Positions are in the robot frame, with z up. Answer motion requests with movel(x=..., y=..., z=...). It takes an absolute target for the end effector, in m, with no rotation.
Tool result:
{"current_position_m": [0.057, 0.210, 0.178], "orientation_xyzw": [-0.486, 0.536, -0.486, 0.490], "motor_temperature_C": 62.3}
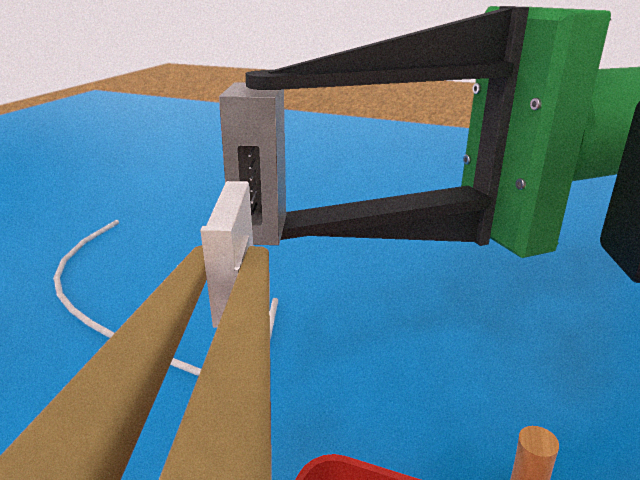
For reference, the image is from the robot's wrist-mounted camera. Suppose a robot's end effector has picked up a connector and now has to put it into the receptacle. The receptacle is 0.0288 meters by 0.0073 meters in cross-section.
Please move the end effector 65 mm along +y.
movel(x=0.057, y=0.275, z=0.178)
